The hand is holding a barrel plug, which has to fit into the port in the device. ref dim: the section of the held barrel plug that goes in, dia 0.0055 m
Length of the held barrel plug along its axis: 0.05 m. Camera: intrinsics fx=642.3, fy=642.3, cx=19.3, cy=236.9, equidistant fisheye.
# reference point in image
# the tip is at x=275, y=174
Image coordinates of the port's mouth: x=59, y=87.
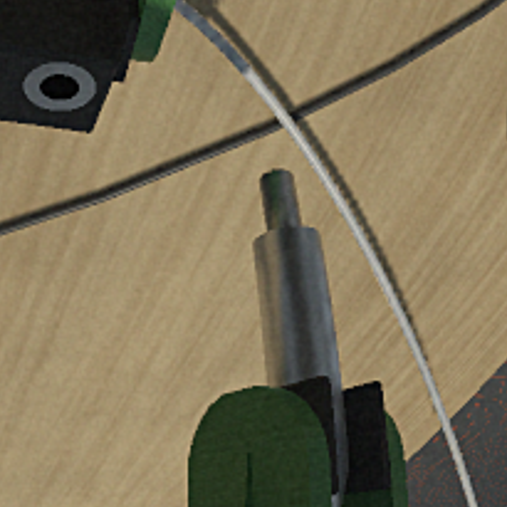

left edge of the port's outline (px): x=40, y=89
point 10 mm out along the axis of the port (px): x=58, y=137
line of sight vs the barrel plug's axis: 62°
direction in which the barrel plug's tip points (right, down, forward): [0.02, -0.91, 0.42]
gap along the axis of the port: 14.8 mm
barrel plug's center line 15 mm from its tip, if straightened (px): x=290, y=264
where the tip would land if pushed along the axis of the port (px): x=260, y=99
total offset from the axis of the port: 33.0 mm
